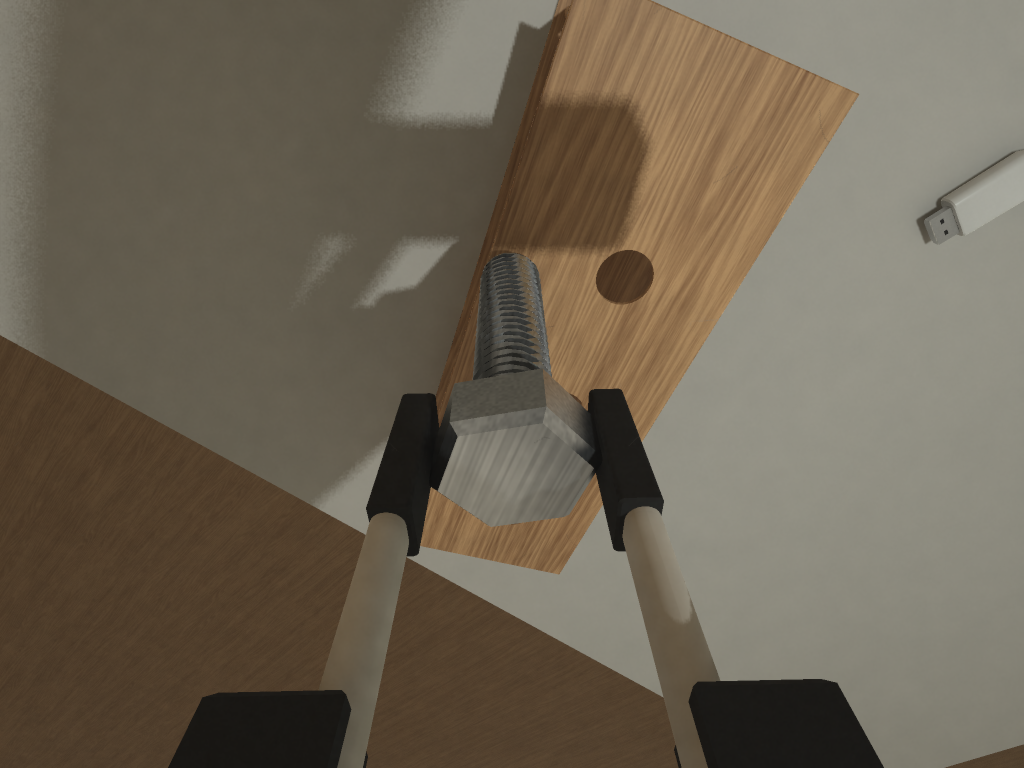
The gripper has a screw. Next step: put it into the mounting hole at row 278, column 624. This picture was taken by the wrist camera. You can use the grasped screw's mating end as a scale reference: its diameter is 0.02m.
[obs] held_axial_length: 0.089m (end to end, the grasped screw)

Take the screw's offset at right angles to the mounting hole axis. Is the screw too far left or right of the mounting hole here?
left
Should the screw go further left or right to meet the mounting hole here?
right
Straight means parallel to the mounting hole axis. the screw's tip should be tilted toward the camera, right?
no
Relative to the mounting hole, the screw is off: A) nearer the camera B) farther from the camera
A
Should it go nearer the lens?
No
